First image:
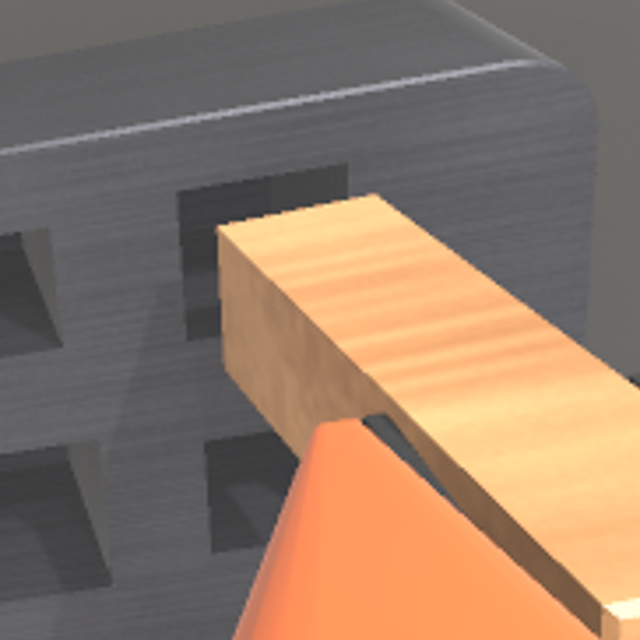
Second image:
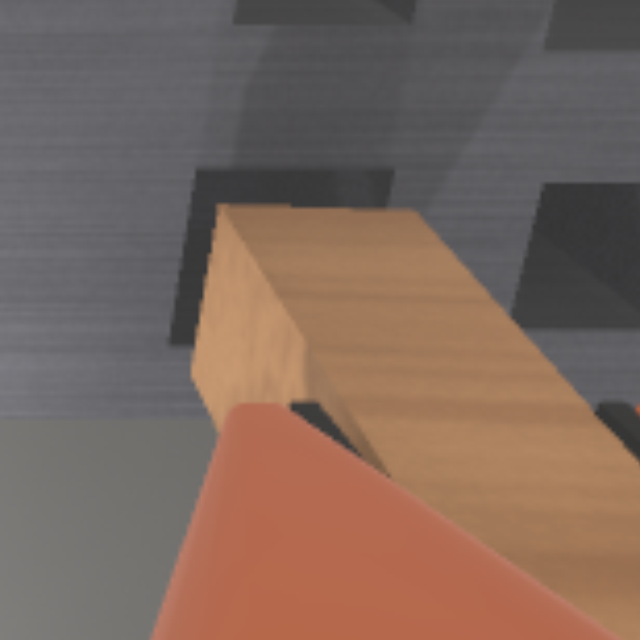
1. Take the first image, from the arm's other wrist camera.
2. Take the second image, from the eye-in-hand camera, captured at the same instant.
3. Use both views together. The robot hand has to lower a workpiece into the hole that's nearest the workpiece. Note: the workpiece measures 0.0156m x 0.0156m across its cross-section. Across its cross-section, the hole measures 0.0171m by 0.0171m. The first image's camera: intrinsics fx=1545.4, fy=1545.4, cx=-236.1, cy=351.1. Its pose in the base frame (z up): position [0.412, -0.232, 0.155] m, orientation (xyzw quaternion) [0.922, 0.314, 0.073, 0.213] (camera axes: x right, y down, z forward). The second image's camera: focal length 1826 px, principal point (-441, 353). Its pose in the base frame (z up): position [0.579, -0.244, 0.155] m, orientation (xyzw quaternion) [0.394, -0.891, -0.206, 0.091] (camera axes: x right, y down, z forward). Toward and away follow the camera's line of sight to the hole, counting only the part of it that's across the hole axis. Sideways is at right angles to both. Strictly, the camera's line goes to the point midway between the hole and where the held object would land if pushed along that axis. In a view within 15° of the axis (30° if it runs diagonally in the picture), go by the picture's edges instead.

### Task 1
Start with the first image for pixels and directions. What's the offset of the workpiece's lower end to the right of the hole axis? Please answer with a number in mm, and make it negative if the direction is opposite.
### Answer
+0.9

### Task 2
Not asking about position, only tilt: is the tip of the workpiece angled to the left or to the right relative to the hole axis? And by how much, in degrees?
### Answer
left, 5.4°

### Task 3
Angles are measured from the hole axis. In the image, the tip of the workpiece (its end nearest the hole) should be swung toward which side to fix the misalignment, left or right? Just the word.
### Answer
right

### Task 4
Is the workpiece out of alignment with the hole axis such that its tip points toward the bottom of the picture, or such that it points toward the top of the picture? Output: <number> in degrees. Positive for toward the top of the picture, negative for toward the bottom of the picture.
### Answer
-0.8

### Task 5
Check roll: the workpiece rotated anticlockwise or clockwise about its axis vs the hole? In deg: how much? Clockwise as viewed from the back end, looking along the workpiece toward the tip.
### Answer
clockwise, 0.2°
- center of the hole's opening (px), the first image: (265, 254)
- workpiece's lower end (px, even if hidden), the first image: (295, 280)
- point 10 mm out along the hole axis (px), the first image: (295, 293)
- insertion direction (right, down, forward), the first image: [0.00, -0.44, 0.90]
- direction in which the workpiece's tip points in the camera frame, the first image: [-0.09, -0.42, 0.90]
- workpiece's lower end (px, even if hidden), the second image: (297, 291)
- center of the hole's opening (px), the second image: (278, 259)
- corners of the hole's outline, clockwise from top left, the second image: (195, 167), (395, 167), (358, 347), (167, 347)
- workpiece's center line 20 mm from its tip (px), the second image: (369, 399)
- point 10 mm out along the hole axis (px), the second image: (321, 307)
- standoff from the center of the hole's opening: 7.0 mm
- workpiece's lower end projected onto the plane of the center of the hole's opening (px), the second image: (268, 258)
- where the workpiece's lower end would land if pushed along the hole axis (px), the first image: (274, 253)
